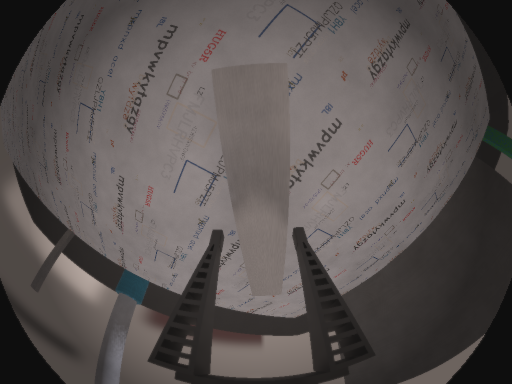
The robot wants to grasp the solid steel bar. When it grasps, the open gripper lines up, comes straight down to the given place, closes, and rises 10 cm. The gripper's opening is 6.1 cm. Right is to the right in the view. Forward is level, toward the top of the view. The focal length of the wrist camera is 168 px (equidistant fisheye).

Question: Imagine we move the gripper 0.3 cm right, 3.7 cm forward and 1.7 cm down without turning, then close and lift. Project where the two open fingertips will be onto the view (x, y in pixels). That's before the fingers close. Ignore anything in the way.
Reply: (224, 187) and (297, 185)

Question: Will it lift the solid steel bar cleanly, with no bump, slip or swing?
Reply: No.

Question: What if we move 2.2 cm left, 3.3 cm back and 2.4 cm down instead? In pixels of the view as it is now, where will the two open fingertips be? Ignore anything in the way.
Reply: (211, 237) and (265, 237)

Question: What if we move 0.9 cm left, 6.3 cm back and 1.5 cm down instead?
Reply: (224, 259) and (275, 259)
